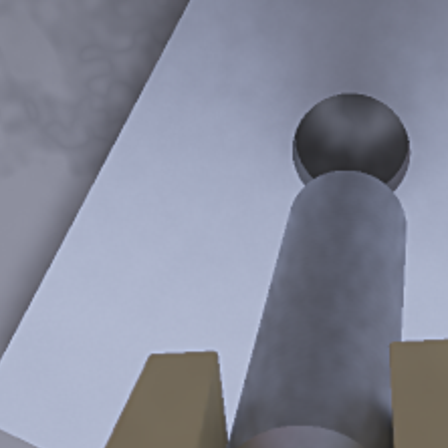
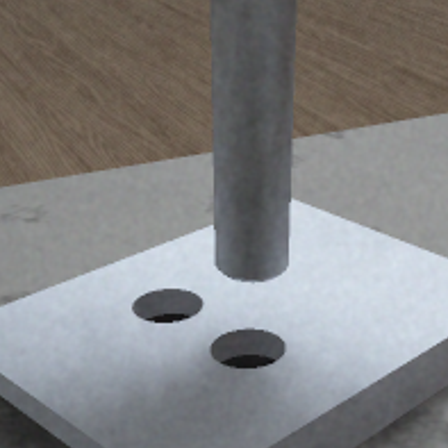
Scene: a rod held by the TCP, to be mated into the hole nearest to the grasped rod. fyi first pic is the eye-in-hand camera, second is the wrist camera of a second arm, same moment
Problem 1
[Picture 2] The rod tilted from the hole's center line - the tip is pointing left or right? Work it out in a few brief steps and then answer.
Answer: Tip at (251, 269)
50 mm back along its center line: (253, 45)
If it were straight, that would be at (243, 46)
The difference has a component of 10.1 px right
At about 4.93 px/mm, that's 10.1 / 4.93 = 2.0 mm
Its tail end leans asin(2.0 / 50) = 2° that way, so its tip points left
Final answer: left
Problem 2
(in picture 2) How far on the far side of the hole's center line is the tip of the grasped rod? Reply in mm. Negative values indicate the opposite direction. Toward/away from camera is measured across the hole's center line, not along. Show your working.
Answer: Picture 2: tip at (251, 269), hole at (248, 348)
Picture 1: tip at (347, 224), hole at (351, 152)
Let g be the gap along the axis, d the offset away from picture 2's camera, and s the offset to the right in picture 2
s ≈ 1.7 mm
In picture 2 it looks 18.5 mm out along the axis: 0.85 g + 0.52 d = 18.5
In picture 1 it looks 10.2 mm out along the axis: 0.28 g + 0.9 d + 0.34 s = 10.2
Solving: g = 18.8 mm, d = 4.8 mm
Final answer: 4.8
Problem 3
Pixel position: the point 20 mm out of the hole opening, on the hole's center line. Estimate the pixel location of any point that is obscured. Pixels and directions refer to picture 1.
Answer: (348, 192)
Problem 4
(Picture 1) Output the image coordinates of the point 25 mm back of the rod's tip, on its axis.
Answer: (337, 293)
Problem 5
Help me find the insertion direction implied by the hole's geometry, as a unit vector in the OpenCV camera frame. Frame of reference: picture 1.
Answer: [-0.02, -0.50, 0.87]
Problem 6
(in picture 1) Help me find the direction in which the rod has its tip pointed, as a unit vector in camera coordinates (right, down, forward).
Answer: [0.02, -0.52, 0.85]
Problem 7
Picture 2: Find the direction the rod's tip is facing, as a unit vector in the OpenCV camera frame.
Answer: [-0.05, 0.83, 0.56]
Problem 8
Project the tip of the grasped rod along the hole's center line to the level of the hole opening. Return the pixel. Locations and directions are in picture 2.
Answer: (254, 337)
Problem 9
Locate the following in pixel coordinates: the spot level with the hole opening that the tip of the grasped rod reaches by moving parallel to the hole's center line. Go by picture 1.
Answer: (350, 184)
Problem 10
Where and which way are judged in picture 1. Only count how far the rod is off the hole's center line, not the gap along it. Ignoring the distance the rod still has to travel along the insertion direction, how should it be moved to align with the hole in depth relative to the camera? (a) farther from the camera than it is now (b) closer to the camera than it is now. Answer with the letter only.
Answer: b
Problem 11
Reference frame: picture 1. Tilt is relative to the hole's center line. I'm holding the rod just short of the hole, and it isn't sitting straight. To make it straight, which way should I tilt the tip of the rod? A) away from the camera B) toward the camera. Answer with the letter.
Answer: A
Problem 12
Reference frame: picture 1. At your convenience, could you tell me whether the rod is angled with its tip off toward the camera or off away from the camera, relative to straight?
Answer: Toward
